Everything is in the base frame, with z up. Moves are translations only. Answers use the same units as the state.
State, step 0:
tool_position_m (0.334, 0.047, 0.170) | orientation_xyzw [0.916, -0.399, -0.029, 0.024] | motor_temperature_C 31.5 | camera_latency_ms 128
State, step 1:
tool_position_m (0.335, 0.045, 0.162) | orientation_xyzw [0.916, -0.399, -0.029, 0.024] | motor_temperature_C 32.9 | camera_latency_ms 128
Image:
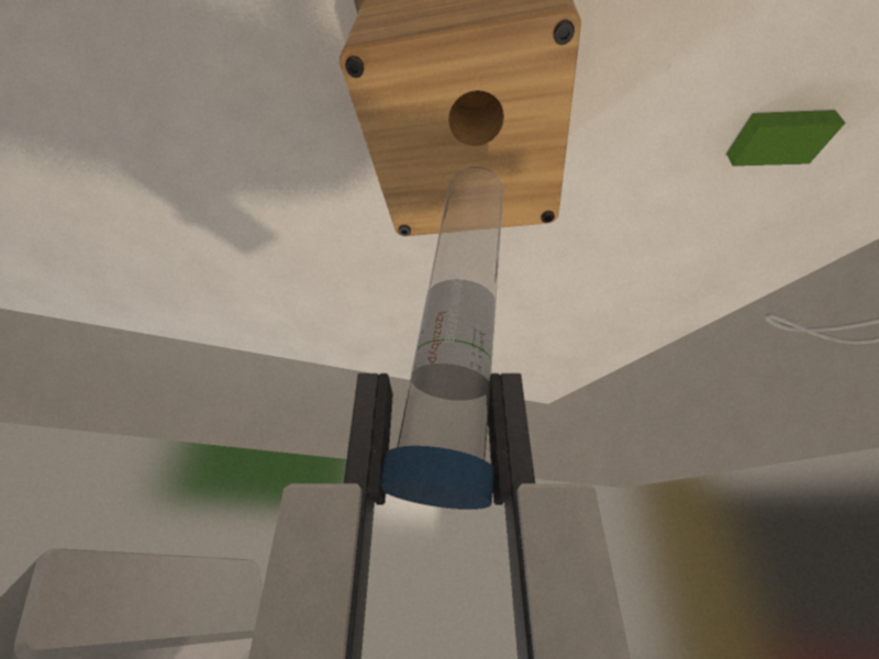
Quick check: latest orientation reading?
[0.916, -0.399, -0.029, 0.024]

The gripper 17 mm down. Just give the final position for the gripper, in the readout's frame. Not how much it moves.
(0.335, 0.045, 0.145)
